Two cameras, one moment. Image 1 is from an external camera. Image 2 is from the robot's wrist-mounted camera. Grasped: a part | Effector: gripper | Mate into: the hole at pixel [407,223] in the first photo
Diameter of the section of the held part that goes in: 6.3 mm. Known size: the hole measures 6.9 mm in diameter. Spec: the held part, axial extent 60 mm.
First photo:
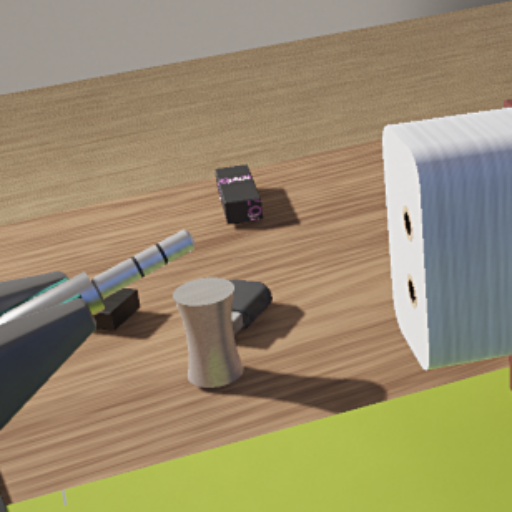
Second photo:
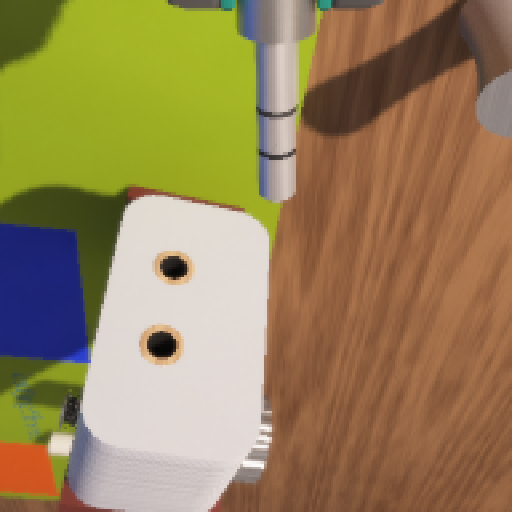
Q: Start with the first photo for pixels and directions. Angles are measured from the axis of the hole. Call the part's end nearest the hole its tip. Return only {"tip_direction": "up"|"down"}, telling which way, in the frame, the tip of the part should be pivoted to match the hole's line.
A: {"tip_direction": "down"}
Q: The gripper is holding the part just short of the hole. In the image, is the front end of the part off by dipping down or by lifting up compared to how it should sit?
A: up
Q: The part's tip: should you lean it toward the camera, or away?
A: toward
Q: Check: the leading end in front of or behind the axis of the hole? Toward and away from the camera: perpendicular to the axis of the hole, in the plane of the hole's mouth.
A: Behind
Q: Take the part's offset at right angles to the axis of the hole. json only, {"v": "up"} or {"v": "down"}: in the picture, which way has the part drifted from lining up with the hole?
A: {"v": "up"}
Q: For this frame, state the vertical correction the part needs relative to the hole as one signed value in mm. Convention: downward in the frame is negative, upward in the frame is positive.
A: -5.3 mm
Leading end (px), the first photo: (191, 238)
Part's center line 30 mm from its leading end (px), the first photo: (94, 290)
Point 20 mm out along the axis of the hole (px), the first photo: (337, 234)
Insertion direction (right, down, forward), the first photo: [0.98, -0.15, 0.12]
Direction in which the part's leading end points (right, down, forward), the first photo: [0.84, -0.46, 0.29]
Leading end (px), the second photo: (276, 194)
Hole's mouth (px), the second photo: (162, 344)
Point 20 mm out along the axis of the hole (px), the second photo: (178, 298)
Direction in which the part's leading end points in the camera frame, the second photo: [0.00, 0.84, 0.54]
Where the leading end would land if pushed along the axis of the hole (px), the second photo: (203, 358)
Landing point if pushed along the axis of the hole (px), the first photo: (398, 205)
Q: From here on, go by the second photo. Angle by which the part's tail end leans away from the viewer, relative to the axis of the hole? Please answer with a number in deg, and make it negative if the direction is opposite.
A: 10.5
